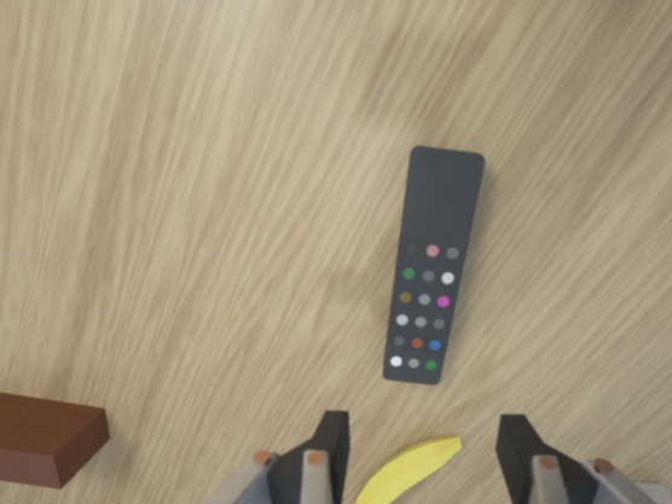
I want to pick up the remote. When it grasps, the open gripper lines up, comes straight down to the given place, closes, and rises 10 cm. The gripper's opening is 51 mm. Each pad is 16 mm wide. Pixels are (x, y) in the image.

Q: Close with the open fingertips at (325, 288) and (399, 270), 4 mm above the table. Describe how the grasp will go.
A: A finger hits the remote on the way in.
